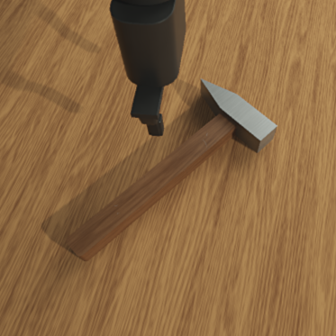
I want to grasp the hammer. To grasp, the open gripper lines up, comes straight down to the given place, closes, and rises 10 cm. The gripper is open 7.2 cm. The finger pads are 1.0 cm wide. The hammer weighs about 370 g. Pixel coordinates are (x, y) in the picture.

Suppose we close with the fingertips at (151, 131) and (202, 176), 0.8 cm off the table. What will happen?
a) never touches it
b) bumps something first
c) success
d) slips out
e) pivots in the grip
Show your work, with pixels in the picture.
Way in: clear.
The fingers overlap it by 1.0 cm from their tips.
Width at the pads: 2.2 cm
Once gripped, the pads press on it about 10° from head-on.
Weight: about 370 g
Center of mass: (230, 124), 6.0 cm horizontally from the middle of where it's gripped
That's more twist than the pads can resist.
Answer: e
